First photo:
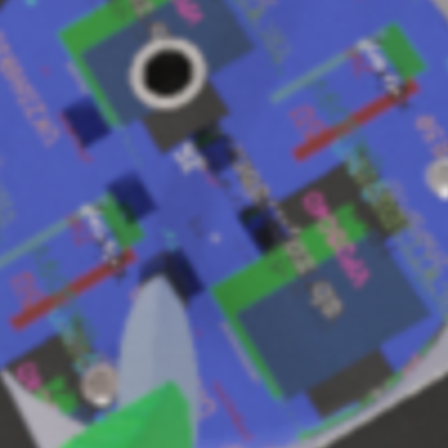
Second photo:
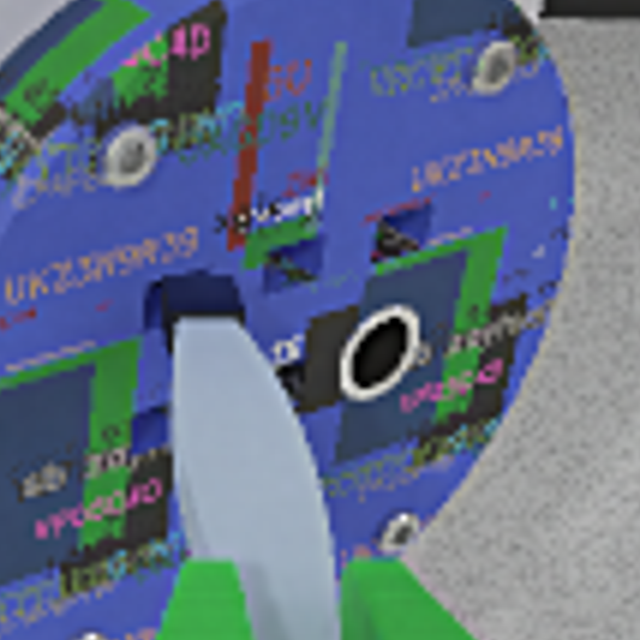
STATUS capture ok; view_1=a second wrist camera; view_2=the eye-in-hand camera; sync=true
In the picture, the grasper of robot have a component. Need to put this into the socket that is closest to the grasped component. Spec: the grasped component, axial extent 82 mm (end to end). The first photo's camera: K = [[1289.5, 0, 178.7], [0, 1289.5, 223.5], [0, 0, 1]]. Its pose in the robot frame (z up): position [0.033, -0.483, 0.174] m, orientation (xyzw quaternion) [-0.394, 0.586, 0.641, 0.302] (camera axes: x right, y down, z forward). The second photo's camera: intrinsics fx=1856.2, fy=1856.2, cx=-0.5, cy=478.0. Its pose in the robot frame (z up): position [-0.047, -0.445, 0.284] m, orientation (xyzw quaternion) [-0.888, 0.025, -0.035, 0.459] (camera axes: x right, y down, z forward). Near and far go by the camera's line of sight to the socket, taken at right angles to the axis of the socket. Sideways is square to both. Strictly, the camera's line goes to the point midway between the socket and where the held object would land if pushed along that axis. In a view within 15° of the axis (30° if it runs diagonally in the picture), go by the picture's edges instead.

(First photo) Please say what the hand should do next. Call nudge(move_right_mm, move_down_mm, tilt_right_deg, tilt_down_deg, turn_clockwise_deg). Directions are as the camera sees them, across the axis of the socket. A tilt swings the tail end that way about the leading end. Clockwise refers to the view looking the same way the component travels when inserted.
nudge(1.7, -0.1, -8, -32, 0)
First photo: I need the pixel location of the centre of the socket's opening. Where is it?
[178, 276]
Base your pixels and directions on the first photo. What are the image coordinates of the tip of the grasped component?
[165, 274]
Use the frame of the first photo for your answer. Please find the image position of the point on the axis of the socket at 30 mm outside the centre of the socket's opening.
[144, 229]
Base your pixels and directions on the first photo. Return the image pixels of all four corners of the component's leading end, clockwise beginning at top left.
[141, 263], [166, 248], [189, 284], [165, 299]
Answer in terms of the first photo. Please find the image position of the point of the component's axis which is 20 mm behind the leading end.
[163, 313]
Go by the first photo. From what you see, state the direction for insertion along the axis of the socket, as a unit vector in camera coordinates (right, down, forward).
[0.17, 0.28, 0.95]
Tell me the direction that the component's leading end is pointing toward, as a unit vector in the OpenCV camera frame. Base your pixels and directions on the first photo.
[0.01, -0.27, 0.96]
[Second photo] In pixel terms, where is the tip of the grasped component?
[196, 296]
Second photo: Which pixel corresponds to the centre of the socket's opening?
[176, 299]
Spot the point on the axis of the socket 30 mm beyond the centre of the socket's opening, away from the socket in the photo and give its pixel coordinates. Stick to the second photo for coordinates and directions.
[350, 427]
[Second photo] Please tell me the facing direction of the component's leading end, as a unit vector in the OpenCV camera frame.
[0.00, -0.45, 0.89]
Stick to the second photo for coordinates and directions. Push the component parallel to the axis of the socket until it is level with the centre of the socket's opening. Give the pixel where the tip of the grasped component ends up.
[183, 286]
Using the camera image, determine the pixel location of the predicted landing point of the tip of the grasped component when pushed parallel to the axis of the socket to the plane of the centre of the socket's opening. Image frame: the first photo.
[168, 277]
